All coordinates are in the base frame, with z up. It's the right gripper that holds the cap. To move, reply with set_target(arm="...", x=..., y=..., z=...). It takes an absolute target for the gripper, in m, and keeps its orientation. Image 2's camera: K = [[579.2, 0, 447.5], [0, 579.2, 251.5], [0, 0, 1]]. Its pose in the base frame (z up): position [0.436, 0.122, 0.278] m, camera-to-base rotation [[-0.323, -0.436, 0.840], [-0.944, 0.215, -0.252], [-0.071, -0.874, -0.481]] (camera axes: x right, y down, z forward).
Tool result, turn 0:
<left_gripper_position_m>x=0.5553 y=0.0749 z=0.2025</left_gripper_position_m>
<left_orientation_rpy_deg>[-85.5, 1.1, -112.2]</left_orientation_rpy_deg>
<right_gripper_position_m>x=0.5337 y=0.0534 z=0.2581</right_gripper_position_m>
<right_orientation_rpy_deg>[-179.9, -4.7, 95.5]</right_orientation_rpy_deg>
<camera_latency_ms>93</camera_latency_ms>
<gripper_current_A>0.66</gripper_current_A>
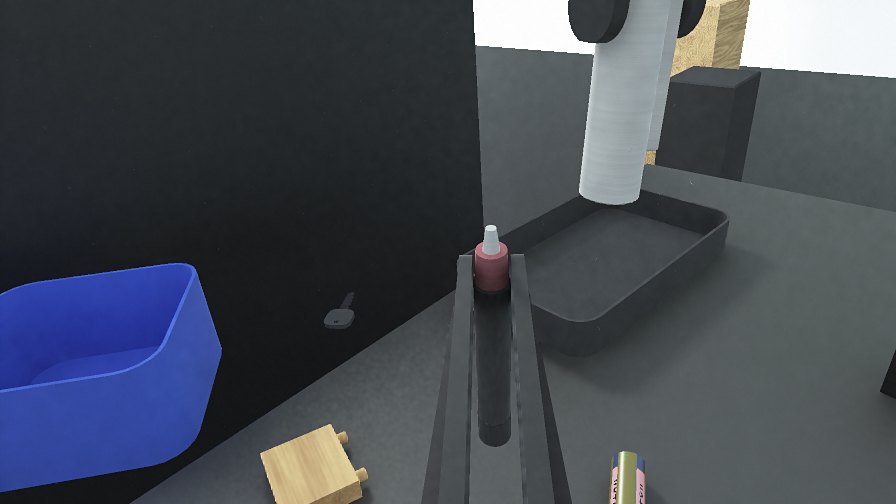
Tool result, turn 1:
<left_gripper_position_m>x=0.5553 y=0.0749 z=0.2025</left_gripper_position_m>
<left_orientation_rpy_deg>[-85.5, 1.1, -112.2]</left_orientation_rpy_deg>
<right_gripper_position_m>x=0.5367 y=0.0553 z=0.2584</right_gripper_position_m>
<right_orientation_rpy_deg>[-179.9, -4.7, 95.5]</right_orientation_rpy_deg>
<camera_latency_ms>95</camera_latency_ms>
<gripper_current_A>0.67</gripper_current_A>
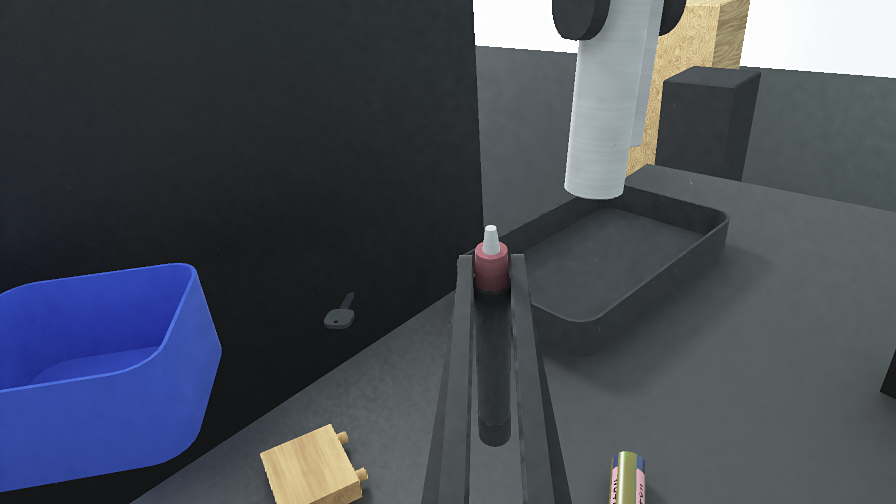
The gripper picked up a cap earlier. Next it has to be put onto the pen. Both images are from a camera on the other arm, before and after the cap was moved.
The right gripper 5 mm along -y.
set_target(arm="right", x=0.5367, y=0.0503, z=0.2584)
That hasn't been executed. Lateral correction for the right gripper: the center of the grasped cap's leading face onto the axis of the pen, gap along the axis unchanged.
set_target(arm="right", x=0.5491, y=0.0740, z=0.2594)
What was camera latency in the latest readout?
95 ms
